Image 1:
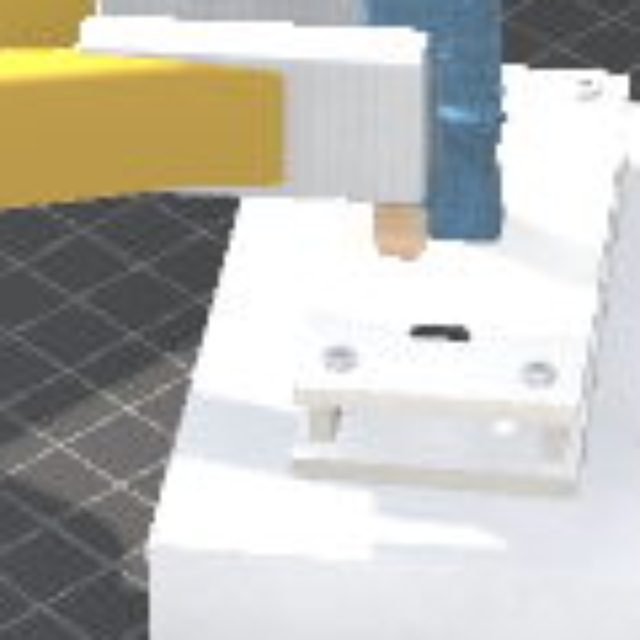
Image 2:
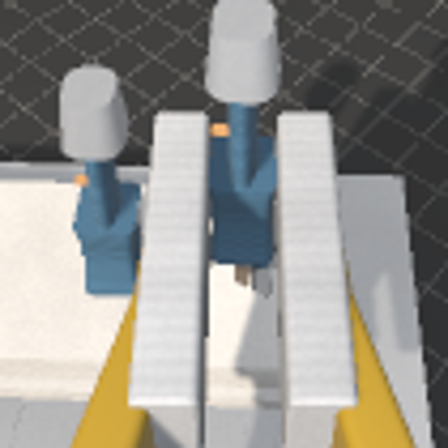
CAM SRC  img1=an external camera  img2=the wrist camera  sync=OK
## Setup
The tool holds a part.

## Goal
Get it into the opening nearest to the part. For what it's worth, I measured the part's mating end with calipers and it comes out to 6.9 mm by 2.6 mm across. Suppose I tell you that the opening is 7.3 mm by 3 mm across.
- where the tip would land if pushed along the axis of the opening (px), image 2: (243, 303)
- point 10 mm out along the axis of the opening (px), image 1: (441, 263)
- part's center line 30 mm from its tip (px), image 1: (401, 48)

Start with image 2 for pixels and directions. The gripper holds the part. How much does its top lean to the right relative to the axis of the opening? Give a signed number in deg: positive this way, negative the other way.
0
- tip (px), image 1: (400, 256)

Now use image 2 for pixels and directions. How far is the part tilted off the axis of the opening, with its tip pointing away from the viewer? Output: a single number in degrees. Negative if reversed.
0
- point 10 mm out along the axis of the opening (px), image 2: (262, 242)
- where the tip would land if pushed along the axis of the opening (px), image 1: (399, 314)
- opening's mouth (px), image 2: (261, 275)
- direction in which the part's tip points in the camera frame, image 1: [0.00, 0.93, 0.36]

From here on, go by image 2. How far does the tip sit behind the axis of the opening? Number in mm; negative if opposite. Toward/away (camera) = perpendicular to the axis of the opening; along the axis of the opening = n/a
-5.5

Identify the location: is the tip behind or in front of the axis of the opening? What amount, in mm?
in front, 5.5 mm
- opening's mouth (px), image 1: (440, 331)
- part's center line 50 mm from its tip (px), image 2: (243, 59)
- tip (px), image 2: (243, 274)

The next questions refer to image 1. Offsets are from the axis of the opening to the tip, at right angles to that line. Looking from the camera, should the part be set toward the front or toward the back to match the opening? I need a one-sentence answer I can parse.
It should be set toward the front.

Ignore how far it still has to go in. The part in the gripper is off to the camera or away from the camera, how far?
Away from the camera, 3.6 mm.
